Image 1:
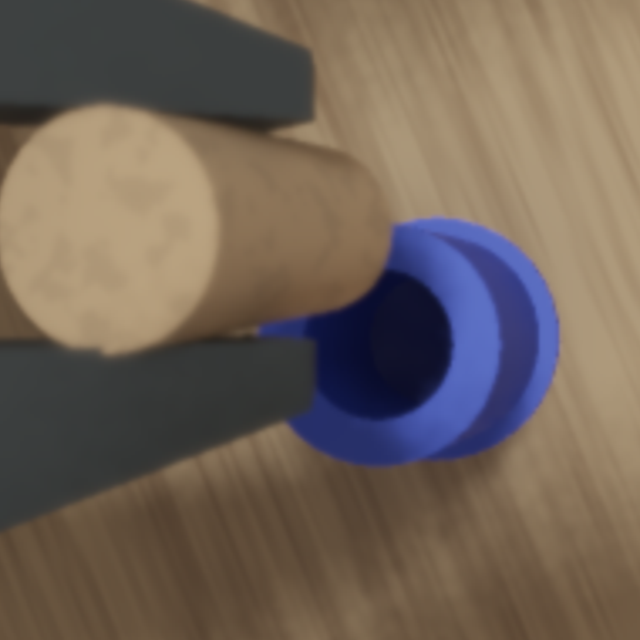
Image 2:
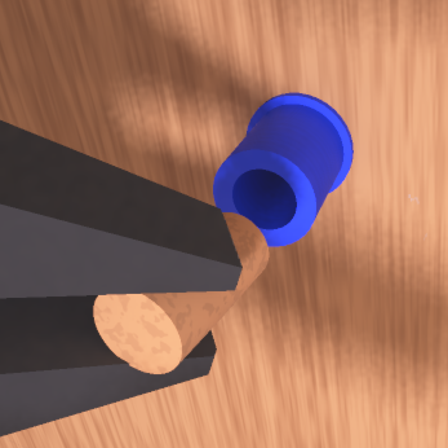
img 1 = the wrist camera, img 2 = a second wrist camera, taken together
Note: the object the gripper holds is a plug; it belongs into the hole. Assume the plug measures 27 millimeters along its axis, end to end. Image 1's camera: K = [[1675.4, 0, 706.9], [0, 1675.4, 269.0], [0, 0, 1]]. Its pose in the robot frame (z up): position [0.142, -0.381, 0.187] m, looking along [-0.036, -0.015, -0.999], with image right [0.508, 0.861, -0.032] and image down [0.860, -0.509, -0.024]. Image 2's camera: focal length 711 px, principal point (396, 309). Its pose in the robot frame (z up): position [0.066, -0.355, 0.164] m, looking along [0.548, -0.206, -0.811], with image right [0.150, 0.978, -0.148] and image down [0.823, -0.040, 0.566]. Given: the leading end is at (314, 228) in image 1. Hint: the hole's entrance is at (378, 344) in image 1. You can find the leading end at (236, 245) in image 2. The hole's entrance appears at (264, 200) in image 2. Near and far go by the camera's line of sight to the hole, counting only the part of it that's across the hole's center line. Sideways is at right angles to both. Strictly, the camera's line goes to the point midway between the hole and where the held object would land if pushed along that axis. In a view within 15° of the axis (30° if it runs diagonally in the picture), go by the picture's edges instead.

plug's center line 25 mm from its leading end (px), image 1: (128, 229)
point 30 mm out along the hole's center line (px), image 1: (288, 352)
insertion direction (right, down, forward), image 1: [0.03, 0.02, 1.00]
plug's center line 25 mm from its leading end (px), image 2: (147, 323)
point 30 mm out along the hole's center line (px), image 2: (215, 273)
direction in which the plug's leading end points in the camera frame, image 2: [0.34, -0.52, 0.79]
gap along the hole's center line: 32 mm
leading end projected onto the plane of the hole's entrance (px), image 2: (287, 168)
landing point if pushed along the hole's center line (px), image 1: (406, 245)
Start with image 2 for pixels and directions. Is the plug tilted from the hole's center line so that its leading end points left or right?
right
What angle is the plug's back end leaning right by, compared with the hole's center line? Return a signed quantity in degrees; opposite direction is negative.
-10
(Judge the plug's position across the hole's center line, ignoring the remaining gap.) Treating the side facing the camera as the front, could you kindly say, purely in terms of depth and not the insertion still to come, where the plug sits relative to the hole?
In front of it
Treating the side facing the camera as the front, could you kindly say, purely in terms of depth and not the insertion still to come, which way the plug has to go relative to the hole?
Toward the back
